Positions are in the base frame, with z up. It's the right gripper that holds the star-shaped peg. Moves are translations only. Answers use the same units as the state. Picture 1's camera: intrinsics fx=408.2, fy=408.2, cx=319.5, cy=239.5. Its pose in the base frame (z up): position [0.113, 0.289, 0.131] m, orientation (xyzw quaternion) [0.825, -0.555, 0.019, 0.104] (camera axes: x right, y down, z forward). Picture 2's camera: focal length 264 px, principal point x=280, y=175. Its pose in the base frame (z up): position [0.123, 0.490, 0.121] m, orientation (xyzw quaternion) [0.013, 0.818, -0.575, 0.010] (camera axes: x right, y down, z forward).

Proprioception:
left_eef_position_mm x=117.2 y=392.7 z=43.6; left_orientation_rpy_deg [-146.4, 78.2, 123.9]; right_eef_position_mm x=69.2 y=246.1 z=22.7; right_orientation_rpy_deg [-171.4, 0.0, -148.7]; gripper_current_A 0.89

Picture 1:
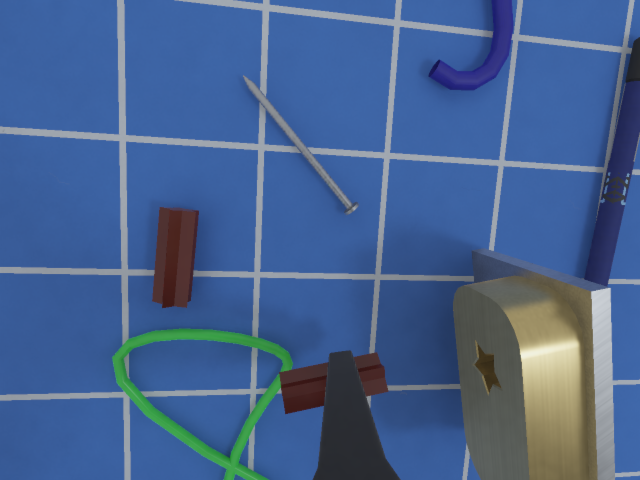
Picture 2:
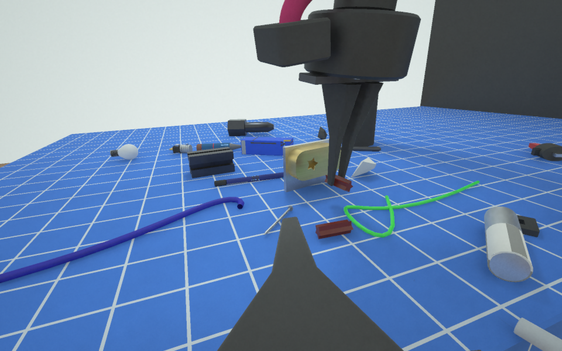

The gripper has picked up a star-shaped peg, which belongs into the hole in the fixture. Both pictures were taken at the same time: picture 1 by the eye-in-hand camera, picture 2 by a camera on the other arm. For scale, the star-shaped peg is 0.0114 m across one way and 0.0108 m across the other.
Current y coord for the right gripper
246.1 mm
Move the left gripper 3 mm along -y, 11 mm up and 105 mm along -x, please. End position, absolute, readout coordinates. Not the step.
x=12.2 y=389.7 z=54.6
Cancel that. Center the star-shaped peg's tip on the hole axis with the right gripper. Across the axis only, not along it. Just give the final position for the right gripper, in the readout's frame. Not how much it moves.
x=68.6 y=245.8 z=30.8
